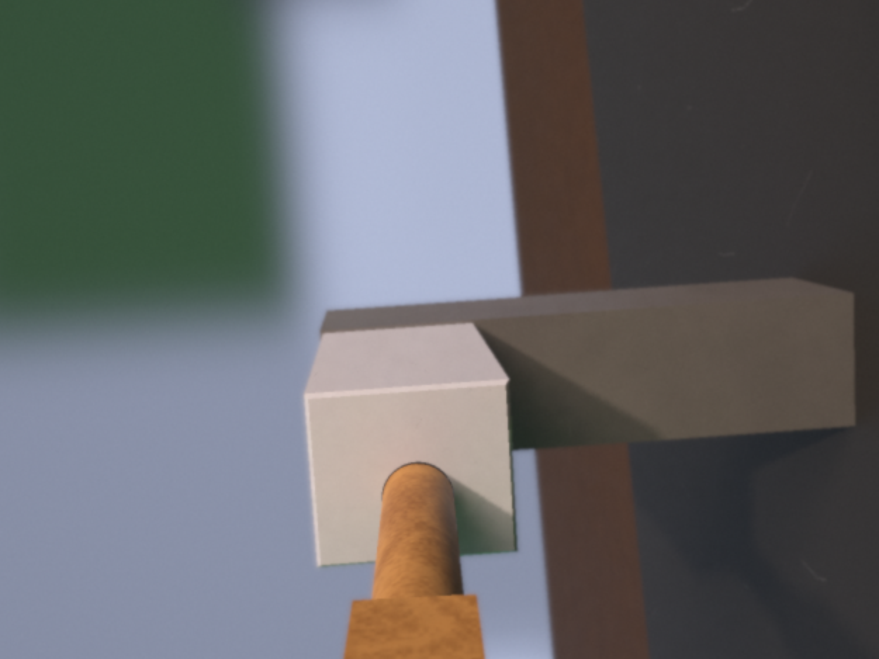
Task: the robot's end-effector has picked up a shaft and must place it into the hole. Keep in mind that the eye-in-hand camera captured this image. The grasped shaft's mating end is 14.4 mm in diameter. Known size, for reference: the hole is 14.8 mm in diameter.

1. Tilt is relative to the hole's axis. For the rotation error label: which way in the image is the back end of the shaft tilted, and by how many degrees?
Left, 3.3°
